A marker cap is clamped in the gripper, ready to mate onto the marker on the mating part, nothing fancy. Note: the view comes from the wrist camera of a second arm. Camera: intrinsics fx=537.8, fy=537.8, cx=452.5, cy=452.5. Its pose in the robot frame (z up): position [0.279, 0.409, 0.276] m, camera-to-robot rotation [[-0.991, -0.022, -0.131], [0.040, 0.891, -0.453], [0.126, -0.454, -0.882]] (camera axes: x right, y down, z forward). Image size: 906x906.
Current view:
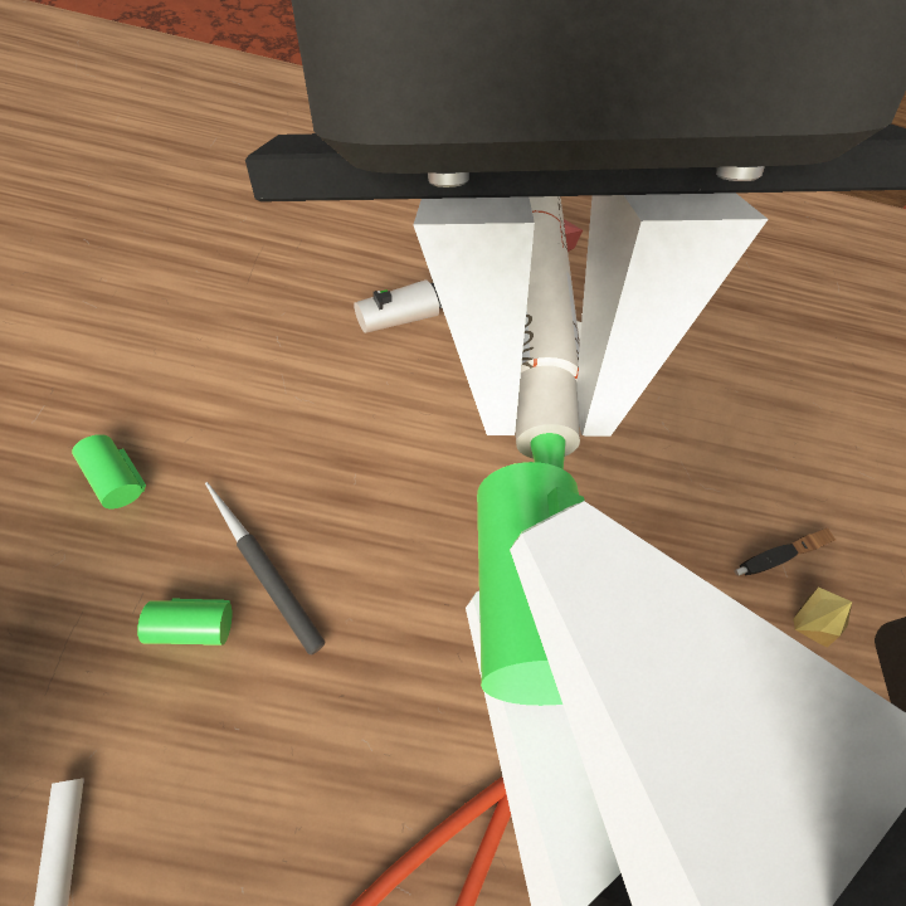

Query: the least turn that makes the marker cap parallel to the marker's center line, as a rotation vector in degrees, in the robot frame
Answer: [-8, 1, 0]
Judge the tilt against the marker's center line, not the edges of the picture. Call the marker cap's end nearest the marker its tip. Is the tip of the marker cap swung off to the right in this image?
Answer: No.
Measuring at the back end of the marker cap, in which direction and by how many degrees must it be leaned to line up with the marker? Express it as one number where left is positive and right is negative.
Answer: +3°
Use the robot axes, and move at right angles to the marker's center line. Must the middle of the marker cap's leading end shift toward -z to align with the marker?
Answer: No
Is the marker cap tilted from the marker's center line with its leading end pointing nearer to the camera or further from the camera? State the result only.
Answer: Further
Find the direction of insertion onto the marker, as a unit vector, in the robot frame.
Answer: [-0.09, -0.99, -0.10]
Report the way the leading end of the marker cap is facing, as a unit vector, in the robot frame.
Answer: [-0.08, -0.96, -0.25]
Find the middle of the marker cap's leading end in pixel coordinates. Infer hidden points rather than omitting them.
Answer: (526,493)
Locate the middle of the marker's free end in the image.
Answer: (550,484)
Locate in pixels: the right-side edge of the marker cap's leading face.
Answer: (577,489)
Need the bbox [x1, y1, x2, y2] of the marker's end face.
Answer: [539, 479, 562, 490]
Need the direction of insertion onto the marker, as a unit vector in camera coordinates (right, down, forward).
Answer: [0.04, -0.83, 0.55]
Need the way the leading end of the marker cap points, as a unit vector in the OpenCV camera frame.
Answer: [0.01, -0.74, 0.67]
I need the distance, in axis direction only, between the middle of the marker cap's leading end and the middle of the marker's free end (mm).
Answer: 1.5
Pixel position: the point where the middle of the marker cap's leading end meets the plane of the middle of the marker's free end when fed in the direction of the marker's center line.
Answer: (526,486)
